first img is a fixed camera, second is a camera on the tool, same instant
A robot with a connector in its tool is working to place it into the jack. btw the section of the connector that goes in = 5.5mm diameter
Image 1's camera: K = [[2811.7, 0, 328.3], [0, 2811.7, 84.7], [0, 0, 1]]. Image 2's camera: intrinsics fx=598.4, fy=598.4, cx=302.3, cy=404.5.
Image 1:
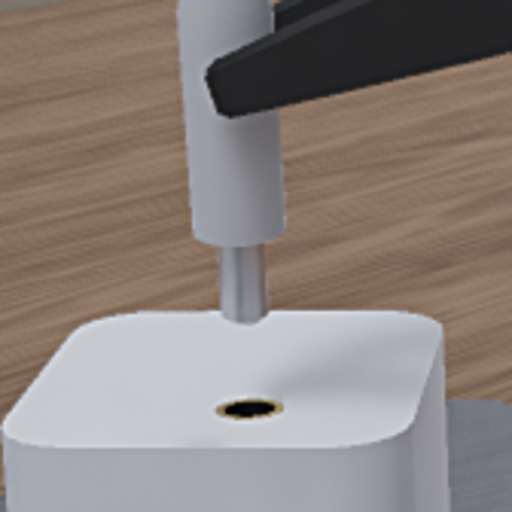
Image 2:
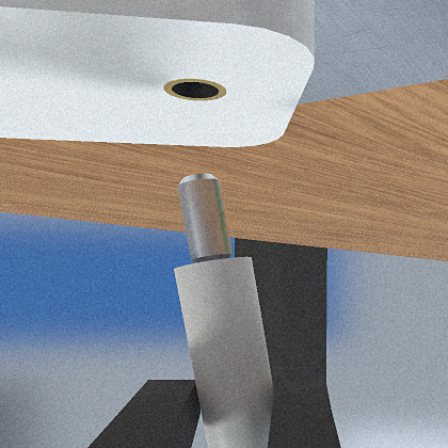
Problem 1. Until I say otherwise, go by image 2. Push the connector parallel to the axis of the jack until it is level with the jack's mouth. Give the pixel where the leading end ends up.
(195, 89)
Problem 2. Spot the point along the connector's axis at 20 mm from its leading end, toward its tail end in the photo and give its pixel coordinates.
(225, 331)
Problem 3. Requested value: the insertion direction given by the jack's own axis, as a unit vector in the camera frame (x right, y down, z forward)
[0.00, -0.99, -0.16]
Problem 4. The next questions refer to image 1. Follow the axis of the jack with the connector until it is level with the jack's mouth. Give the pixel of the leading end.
(250, 409)
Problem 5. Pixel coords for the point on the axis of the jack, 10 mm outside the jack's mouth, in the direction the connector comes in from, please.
(245, 323)
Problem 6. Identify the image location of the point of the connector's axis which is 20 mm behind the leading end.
(234, 152)
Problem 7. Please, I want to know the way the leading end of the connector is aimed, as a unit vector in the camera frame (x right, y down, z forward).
[0.05, 0.94, 0.35]
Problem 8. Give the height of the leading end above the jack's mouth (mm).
11
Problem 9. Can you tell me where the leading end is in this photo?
(245, 318)
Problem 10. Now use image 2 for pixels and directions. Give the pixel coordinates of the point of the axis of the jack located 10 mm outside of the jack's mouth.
(197, 173)
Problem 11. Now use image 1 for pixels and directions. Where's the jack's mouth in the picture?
(249, 409)
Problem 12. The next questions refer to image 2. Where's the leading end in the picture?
(197, 177)
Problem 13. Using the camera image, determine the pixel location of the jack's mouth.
(195, 90)
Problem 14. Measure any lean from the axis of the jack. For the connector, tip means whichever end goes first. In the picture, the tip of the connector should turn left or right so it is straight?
right
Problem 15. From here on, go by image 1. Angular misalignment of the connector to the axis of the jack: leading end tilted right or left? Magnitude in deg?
1 deg right
